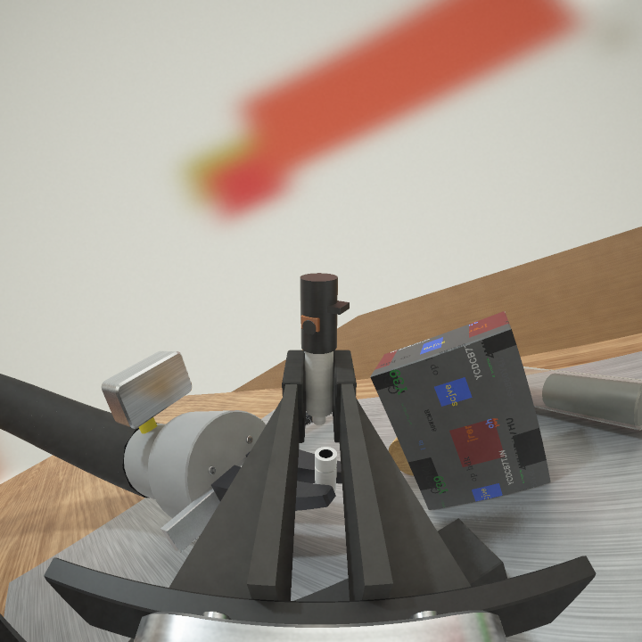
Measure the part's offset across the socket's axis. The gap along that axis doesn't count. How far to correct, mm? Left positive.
-3 mm
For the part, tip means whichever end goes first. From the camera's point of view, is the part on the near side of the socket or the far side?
The near side.
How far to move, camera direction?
7 mm away from the camera.
